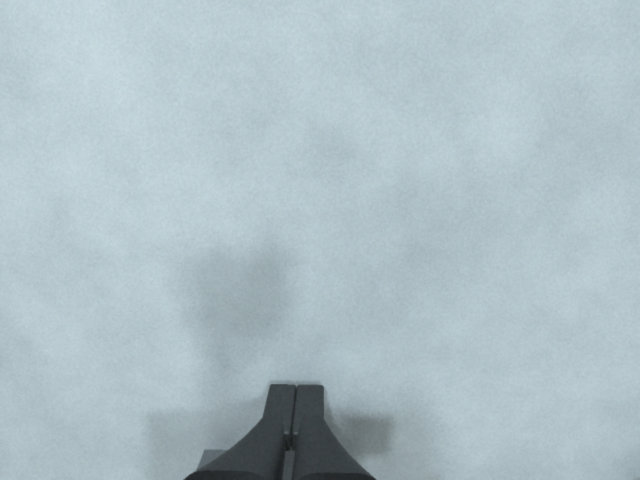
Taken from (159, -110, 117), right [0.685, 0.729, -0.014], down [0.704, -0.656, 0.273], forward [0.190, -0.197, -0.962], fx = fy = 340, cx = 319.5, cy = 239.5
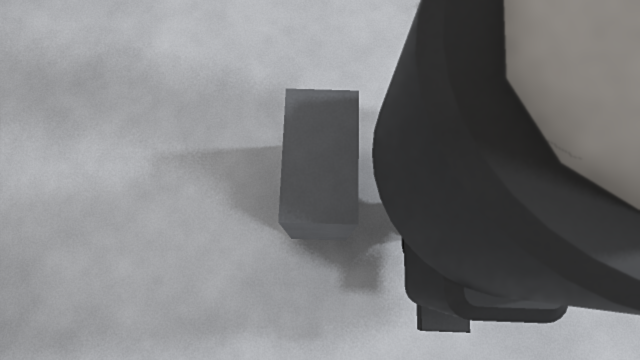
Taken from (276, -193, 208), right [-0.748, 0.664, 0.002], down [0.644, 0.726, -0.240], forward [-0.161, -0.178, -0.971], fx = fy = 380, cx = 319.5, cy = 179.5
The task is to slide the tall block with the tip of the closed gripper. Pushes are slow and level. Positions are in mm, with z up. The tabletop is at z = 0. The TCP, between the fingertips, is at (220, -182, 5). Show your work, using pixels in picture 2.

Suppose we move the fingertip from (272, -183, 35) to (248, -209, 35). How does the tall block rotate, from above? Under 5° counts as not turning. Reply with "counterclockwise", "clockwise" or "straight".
Center of mass: (320, 175)
Path: (340, 284) to (341, 204)
Looking along the push, its line passes 10 mm right of the center of mass.
Pushing on the right turns it counterclockwise.
Answer: counterclockwise
